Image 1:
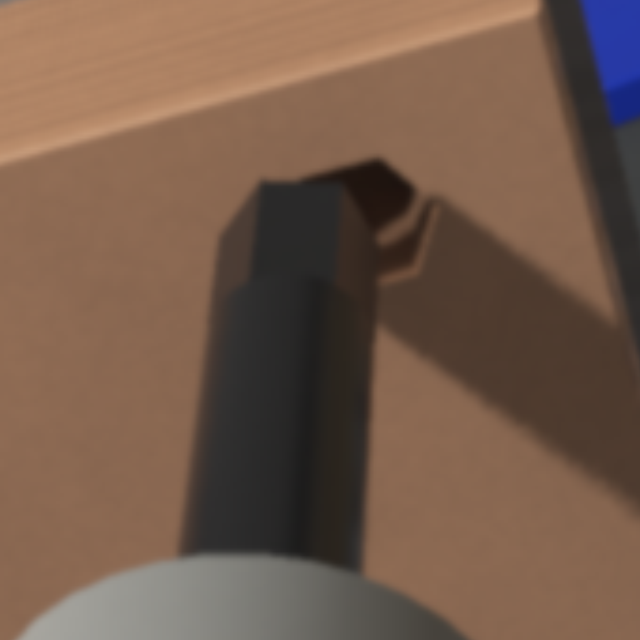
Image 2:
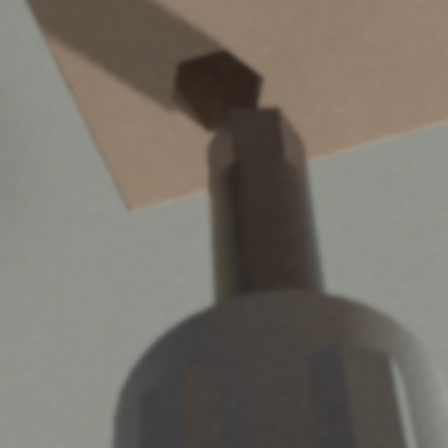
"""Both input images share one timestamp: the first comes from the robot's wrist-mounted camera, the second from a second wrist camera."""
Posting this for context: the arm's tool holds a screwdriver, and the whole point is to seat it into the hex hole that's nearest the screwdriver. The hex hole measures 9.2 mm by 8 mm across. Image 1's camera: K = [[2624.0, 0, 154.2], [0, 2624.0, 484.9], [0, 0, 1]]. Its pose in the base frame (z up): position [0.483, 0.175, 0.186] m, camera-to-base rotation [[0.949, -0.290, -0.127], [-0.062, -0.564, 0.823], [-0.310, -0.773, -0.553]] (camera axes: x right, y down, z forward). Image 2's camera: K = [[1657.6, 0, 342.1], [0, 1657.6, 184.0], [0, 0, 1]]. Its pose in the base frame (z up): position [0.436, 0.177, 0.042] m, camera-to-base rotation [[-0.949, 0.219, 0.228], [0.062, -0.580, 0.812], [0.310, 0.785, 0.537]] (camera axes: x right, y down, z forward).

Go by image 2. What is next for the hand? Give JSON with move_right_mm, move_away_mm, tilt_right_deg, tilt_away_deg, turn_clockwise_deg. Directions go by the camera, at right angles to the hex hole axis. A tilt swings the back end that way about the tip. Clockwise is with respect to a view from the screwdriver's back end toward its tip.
{"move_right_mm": -3.7, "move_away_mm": -2.0, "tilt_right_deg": -4, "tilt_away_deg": 3, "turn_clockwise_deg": -18}
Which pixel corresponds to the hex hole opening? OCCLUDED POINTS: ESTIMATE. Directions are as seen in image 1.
[358, 227]
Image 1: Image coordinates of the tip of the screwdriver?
[299, 235]
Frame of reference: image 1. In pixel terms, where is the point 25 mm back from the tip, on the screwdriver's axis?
[272, 532]
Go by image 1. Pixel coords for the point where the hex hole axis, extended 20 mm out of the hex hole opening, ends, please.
[374, 432]
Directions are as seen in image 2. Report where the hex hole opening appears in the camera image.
[217, 91]
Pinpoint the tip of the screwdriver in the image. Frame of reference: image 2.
[255, 141]
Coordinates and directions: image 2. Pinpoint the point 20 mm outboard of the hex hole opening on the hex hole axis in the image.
[207, 217]
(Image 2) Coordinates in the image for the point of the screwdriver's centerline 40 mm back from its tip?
[282, 427]
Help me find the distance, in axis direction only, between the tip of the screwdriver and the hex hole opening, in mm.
4.9 mm
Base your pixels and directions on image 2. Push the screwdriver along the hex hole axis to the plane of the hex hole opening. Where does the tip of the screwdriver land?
[256, 112]
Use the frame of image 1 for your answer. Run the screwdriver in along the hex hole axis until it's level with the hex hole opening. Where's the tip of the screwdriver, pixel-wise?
[297, 190]
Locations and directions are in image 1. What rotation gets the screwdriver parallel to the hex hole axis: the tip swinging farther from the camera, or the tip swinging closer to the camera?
farther
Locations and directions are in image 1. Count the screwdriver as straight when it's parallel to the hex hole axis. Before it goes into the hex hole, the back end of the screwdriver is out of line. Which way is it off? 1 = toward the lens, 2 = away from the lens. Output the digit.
2
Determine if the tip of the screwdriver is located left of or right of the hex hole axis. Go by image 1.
left
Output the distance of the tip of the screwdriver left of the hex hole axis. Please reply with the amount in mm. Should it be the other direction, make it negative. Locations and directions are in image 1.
3.3
